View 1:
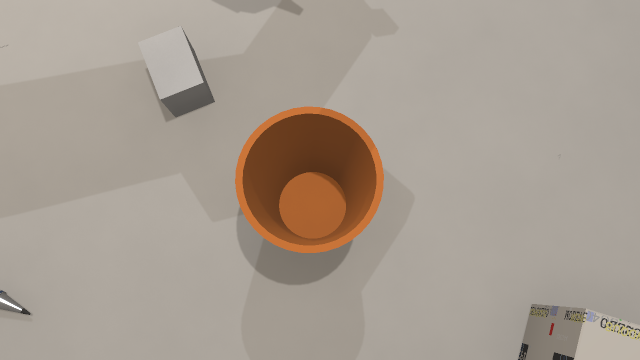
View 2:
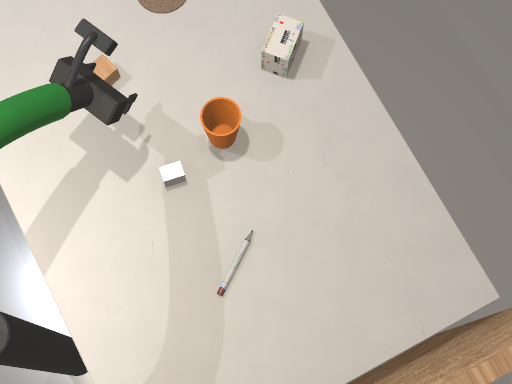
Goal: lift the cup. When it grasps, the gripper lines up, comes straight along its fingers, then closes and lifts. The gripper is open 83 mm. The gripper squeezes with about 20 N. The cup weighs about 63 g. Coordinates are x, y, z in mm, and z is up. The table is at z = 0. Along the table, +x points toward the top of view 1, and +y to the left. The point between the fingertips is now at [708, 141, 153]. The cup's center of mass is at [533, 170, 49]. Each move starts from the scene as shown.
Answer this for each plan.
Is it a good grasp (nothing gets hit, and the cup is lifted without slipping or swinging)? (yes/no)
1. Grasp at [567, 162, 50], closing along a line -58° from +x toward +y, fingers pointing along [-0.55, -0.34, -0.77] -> no
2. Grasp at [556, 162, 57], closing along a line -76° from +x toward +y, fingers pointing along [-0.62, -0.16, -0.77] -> no
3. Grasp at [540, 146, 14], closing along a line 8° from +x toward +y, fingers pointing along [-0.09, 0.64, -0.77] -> no
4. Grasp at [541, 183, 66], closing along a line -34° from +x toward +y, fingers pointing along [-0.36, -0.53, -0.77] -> yes
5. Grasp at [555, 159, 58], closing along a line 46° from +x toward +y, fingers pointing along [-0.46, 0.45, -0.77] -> no
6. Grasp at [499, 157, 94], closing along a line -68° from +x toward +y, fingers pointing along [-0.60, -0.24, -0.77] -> no
